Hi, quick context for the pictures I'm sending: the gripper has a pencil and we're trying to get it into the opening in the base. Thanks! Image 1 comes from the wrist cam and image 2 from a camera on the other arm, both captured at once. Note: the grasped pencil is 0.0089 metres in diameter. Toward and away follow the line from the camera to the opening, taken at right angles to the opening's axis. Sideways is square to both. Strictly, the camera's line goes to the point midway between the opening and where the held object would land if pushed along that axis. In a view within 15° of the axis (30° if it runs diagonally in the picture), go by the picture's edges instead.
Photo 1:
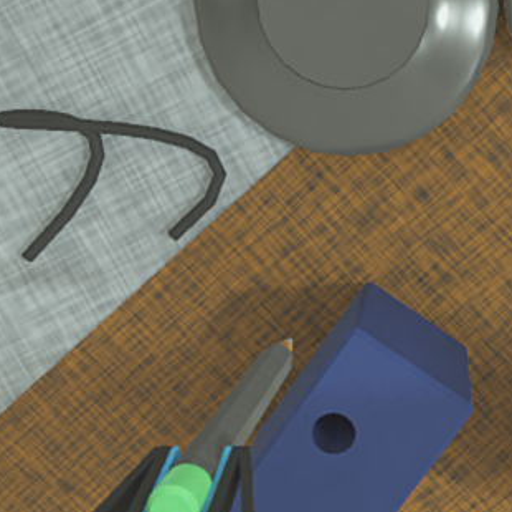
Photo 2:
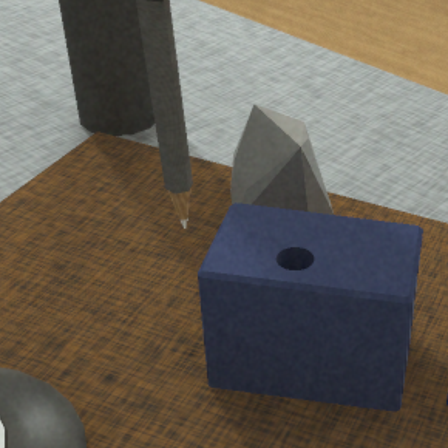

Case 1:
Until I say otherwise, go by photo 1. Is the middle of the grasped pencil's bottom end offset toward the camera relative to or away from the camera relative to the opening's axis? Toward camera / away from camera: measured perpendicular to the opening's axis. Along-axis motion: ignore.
Toward
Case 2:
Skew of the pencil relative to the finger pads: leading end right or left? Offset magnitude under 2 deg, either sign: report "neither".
neither
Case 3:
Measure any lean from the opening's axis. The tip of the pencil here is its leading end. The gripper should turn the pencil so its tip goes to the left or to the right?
So the tip goes to the left.
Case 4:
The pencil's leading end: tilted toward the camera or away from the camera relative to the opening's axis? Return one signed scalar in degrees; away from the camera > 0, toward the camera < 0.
1
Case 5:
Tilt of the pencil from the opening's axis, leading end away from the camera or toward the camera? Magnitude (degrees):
Away, 1 deg
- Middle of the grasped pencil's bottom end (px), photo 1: (290, 340)
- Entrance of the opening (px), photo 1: (333, 433)
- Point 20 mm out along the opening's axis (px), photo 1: (325, 461)
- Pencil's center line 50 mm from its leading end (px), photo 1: (247, 401)
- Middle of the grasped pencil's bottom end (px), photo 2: (185, 227)
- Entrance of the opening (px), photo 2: (295, 258)
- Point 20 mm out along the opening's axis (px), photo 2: (295, 216)
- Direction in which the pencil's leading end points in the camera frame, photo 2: [-0.06, 0.76, 0.64]
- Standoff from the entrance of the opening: 32.5 mm
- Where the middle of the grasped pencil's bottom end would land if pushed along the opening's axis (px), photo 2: (192, 300)
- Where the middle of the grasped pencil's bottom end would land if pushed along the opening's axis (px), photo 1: (307, 308)
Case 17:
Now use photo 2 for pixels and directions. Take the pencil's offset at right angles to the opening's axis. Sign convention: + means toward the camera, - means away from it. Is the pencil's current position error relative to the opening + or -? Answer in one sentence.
The error is +.
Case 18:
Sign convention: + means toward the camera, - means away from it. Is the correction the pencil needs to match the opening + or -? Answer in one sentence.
The correction is -.
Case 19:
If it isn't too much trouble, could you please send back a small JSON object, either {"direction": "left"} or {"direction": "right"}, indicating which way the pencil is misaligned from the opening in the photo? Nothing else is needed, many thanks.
{"direction": "left"}
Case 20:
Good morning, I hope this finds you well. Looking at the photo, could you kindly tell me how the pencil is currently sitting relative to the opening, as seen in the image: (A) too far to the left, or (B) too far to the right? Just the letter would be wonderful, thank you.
A
